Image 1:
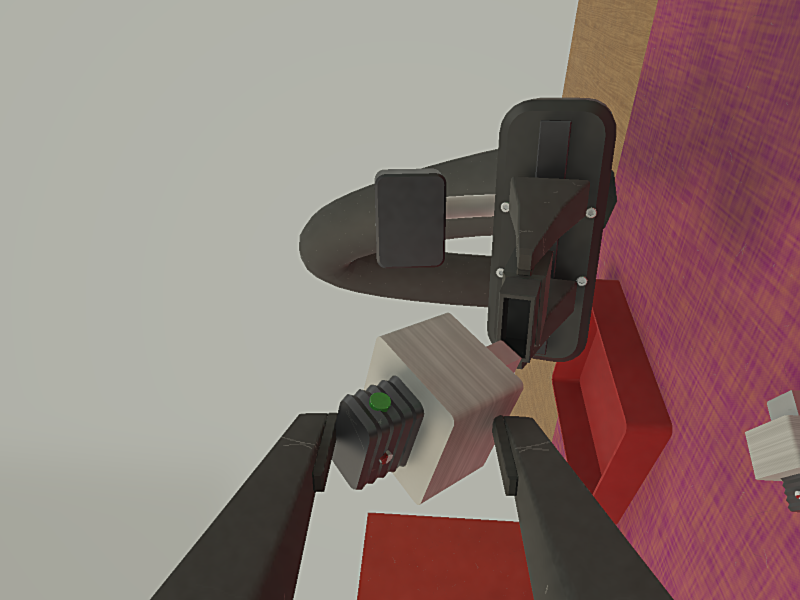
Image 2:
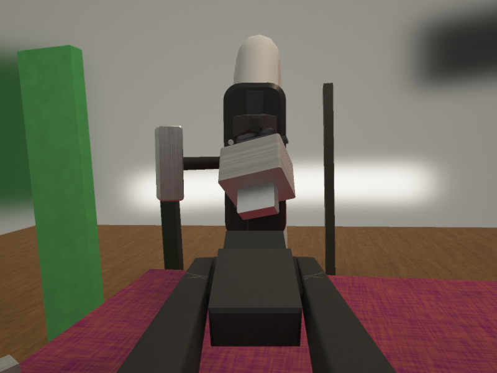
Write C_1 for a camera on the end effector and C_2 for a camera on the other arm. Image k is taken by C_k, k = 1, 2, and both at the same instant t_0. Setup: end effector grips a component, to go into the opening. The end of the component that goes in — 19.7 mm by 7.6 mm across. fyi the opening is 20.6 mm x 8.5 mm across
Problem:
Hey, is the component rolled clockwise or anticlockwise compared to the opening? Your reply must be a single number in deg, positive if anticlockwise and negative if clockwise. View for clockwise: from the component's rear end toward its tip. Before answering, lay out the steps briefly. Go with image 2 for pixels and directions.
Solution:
Across its tip, its midline runs from (240, 216) to (276, 209)
Matched to the opening, that would run from (239, 213) to (276, 213)
So it's rolled about 20° clockwise
Answer: -20

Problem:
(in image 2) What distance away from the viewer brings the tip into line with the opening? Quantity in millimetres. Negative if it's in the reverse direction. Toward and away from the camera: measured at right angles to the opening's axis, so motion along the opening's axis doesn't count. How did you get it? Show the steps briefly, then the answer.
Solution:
Image 2: tip at (258, 213), opening at (254, 242)
Image 1: tip at (500, 373), opening at (514, 328)
Let g be the gap along the axis, d the offset away from image 2's camera, and s the offset to the right in image 2
s ≈ 1.8 mm
In image 2 it looks 14.1 mm out along the axis: 0.52 g - 0.85 d + 0.01 s = 14.1
In image 1 it looks 0.4 mm across the axis (right is positive): 0.98 d + 0.21 s = 0.4
Solving: g = 27.1 mm, d = 0.0 mm
Answer: 0.0

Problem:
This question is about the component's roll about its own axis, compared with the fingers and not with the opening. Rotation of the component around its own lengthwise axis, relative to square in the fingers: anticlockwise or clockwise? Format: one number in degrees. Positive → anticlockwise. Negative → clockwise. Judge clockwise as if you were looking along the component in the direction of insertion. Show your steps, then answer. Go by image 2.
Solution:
Across its tip, its midline runs from (240, 216) to (276, 209)
Square in the fingers, that would run from (239, 213) to (276, 213)
So it's rolled about 20° clockwise
Answer: -20

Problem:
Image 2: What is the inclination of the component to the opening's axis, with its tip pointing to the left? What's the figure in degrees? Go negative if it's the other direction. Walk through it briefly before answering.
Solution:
Tip at (258, 213)
50 mm back along its center line: (257, 140)
If it were straight, that would be at (257, 178)
The difference has a component of 1.0 px to the right
At about 1.64 px/mm, that's 1.0 / 1.64 = 0.6 mm
Its rear end leans asin(0.6 / 50) = 1° that way, so its tip points to the left
Answer: 1

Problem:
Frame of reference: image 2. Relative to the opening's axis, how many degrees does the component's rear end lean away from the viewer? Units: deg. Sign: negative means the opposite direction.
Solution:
-32
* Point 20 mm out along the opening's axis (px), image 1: (505, 356)
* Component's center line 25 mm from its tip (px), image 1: (434, 405)
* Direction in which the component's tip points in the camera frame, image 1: [0.78, -0.24, 0.58]
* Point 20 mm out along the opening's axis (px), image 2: (254, 220)
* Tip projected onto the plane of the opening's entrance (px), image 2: (258, 242)
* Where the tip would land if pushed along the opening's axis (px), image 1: (514, 333)

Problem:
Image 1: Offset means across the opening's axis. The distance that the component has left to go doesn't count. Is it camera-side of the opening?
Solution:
No.

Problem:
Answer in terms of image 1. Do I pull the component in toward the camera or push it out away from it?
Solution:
Pull it in toward the camera, 1.8 mm.
